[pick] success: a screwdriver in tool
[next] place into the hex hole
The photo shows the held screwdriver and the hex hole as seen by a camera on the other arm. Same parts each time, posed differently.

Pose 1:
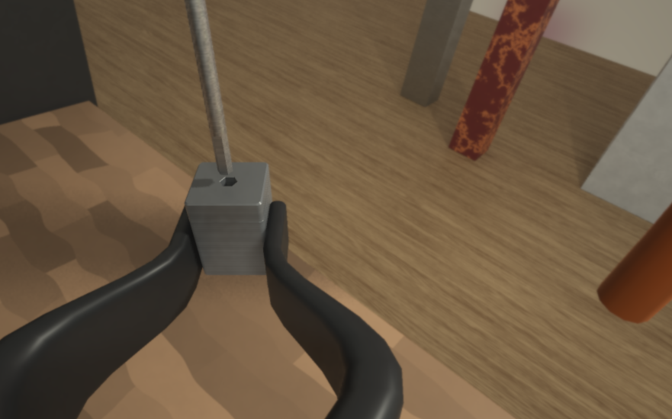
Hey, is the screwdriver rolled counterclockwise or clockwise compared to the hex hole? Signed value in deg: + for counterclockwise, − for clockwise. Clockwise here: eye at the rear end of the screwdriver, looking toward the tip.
0.0

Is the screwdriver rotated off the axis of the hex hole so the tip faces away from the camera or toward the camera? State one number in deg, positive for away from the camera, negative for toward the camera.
-1.7

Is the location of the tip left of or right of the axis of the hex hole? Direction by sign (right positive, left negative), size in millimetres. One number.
-0.2

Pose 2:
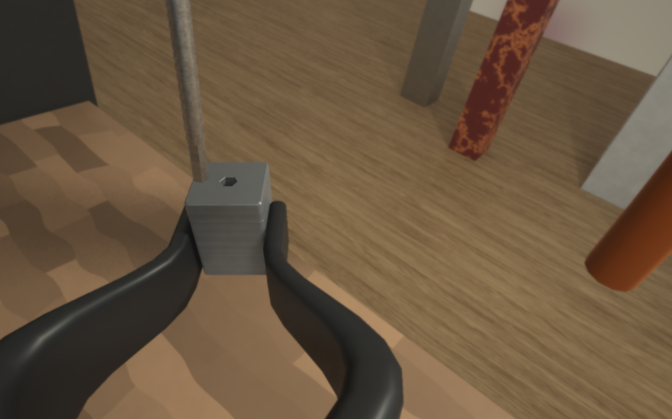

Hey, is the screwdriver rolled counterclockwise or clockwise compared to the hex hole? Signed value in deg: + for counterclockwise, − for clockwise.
-8.1

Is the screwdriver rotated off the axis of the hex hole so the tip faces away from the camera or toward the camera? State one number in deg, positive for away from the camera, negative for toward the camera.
5.1

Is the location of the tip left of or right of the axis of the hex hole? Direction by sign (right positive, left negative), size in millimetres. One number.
-5.7

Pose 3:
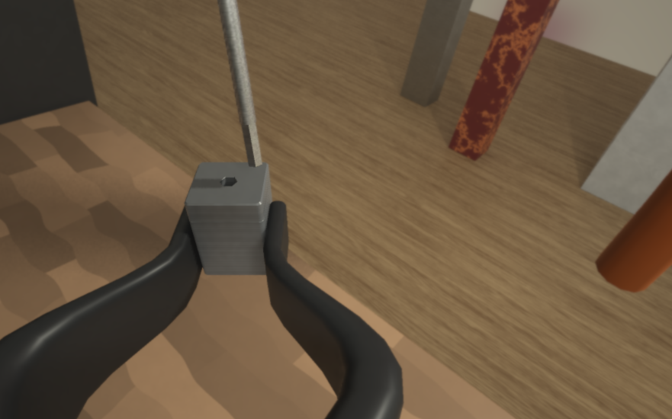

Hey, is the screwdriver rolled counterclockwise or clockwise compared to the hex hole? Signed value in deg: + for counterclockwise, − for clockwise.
-18.5

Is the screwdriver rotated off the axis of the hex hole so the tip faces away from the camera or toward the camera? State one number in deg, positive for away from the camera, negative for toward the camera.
-10.7

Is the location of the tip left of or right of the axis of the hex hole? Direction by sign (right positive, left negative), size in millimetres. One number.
6.7

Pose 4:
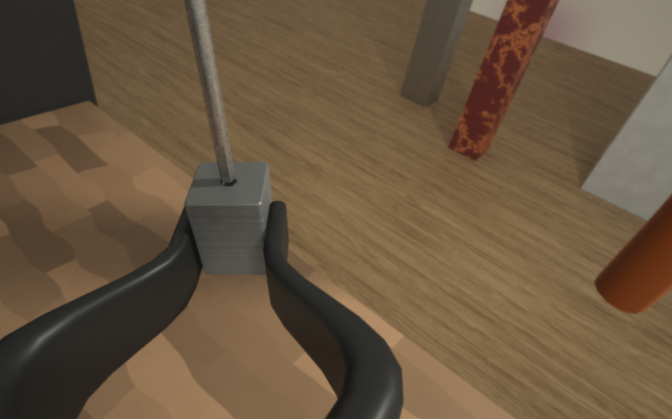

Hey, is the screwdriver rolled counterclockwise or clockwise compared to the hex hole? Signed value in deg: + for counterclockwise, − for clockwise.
0.0

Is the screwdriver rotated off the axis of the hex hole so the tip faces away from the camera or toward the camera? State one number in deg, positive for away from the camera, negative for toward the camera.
0.0

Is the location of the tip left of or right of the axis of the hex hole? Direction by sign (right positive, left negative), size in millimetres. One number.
0.0

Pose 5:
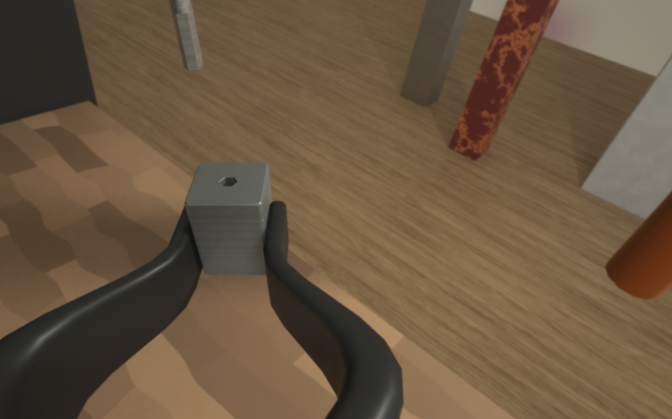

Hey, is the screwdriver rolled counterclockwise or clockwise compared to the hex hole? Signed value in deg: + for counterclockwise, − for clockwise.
10.6

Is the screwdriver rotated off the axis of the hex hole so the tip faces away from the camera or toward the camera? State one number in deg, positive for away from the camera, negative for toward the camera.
0.0

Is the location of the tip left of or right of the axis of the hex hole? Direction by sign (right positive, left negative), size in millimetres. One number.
-2.4

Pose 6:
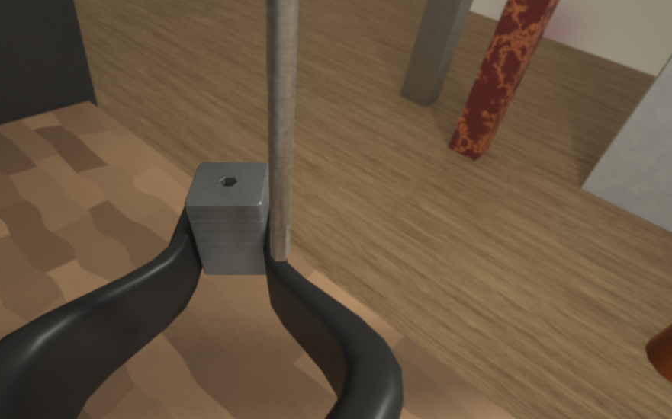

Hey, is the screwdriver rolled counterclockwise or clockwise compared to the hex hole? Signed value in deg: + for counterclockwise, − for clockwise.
8.2

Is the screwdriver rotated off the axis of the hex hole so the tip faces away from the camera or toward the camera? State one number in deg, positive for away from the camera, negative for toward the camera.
7.0

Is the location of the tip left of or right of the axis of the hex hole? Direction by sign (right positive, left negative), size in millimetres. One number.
8.2

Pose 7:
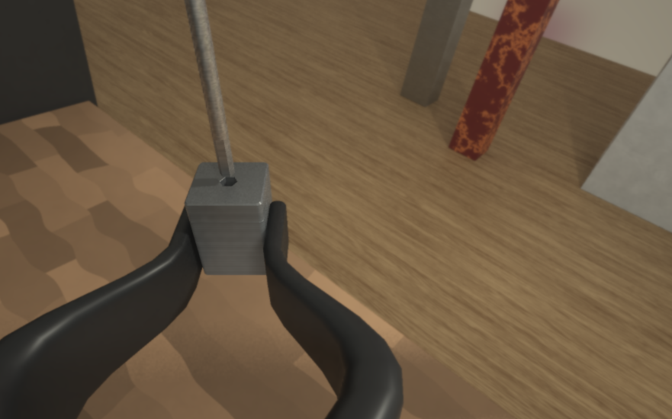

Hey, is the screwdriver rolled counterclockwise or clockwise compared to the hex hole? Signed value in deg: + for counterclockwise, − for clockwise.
1.9

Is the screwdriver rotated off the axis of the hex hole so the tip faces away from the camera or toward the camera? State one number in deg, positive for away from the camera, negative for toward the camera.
0.2

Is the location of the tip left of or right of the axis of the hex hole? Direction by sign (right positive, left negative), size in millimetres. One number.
0.1

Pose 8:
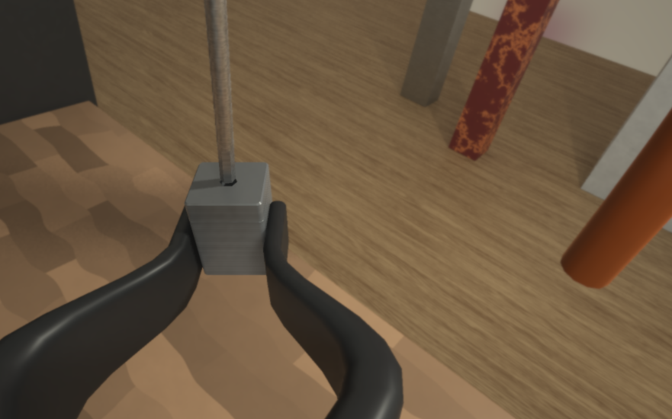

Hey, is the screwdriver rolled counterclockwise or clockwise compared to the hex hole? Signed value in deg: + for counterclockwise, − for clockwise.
8.8

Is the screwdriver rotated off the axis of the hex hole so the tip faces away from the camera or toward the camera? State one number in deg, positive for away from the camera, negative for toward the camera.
9.8
